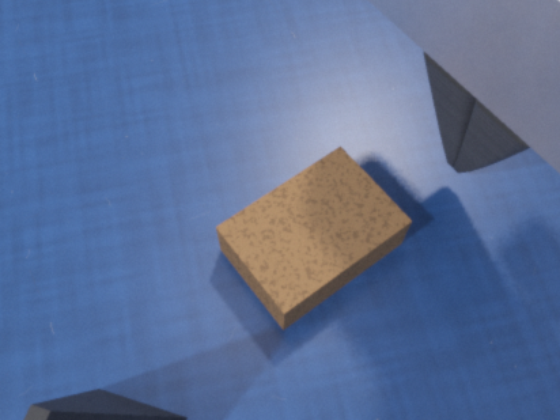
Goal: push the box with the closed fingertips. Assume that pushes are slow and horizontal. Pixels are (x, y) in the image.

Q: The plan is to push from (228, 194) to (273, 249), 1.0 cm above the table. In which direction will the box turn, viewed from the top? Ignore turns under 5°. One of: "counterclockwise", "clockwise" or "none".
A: counterclockwise
